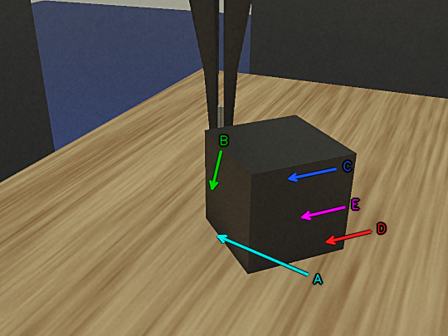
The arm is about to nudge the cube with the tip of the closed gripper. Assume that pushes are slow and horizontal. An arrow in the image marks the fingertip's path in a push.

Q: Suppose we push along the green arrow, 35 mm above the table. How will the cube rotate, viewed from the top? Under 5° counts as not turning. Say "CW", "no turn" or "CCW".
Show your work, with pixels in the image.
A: The push goes from (220, 151) to (212, 188).
In the image, it goes mostly down.
The center of mass is at (273, 189). Projected to the push's height, it's at (273, 184).
The push's line passes left of the center of mass.
Pushing down, left of the center of mass, turns it counterclockwise.
Answer: CCW
